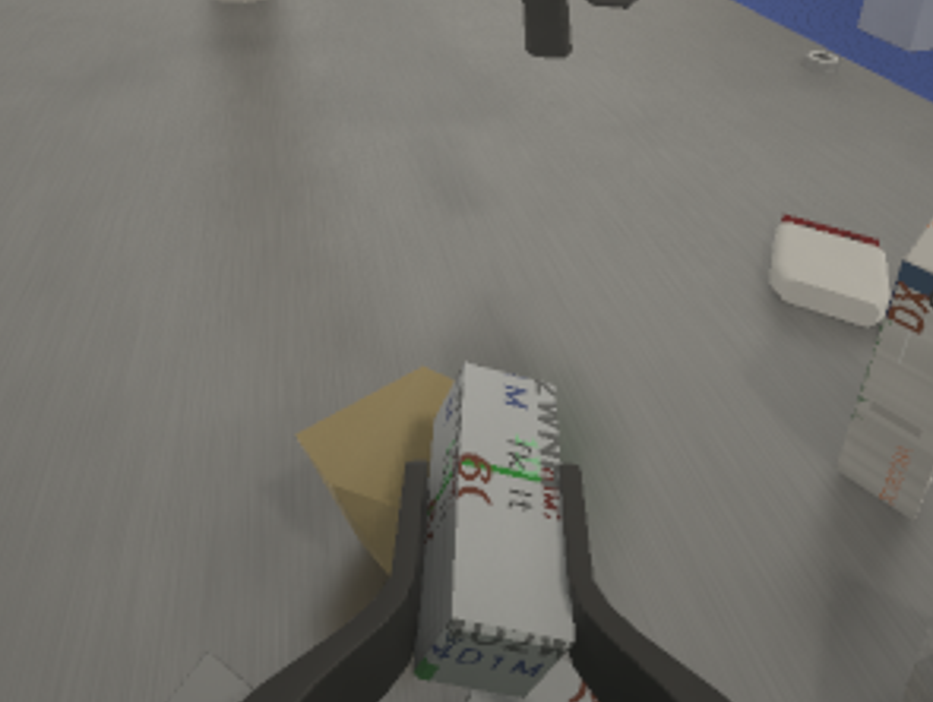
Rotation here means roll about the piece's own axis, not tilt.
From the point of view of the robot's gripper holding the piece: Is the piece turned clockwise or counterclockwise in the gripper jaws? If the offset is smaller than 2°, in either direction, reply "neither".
clockwise
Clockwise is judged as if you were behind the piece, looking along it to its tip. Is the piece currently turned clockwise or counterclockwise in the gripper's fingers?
clockwise
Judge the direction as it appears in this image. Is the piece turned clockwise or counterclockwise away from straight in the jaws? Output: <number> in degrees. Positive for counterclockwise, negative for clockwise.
-20
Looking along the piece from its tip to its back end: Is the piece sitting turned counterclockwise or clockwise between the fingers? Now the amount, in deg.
20° counterclockwise
